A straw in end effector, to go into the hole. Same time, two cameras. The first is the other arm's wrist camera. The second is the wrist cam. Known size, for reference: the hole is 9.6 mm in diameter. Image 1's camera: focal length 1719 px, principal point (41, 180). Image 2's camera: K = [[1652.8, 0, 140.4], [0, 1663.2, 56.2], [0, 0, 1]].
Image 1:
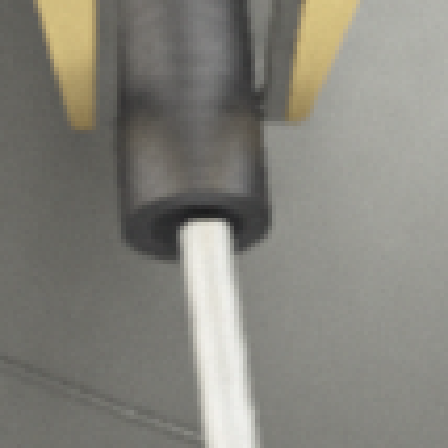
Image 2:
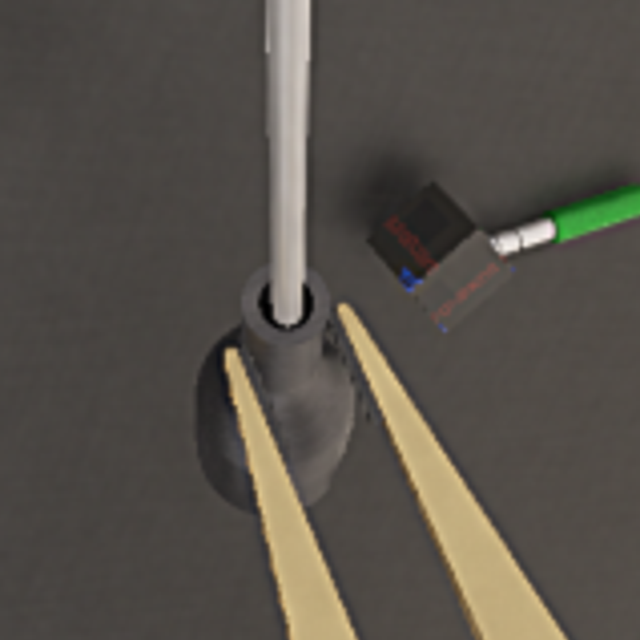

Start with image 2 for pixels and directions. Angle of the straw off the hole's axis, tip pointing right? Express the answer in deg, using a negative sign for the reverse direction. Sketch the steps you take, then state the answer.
Tip at (287, 311)
50 mm back along its center line: (287, 203)
If it were straight, that would be at (300, 203)
The difference has a component of 13.0 px left
At about 7.04 px/mm, that's 13.0 / 7.04 = 1.8 mm
Its rear end leans asin(1.8 / 50) = 2° that way, so its tip points right
So: 2
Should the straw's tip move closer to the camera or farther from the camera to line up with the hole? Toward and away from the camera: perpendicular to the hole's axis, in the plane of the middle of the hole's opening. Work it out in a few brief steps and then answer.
Image 2: tip at (287, 311), hole at (285, 303)
Image 1: tip at (204, 232), hole at (196, 227)
Let g be the gap along the axis, d the offset away from image 2's camera, and s the offset to the right in image 2
s ≈ 0.4 mm
In image 2 it looks -1.3 mm out along the axis: 0.31 g + 0.95 d = -1.3
In image 1 it looks 0.5 mm out along the axis: 0.88 g + 0.38 d - 0.28 s = 0.5
Solving: g = 1.5 mm, d = -1.9 mm
So: Farther
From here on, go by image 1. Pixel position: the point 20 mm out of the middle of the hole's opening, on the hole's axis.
(212, 415)
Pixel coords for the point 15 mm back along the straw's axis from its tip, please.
(222, 374)
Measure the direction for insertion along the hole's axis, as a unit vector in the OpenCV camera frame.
[-0.03, -0.87, 0.50]
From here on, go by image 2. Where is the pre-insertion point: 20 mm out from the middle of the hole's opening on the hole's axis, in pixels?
(290, 264)
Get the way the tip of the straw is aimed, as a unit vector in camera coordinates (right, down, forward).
[0.08, 0.44, 0.89]
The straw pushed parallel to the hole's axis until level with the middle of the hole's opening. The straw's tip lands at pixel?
(287, 313)
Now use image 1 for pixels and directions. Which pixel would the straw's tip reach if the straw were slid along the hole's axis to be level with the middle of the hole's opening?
(203, 218)
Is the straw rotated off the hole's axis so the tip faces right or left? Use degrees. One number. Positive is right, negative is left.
-2
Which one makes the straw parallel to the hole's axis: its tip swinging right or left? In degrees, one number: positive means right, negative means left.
2
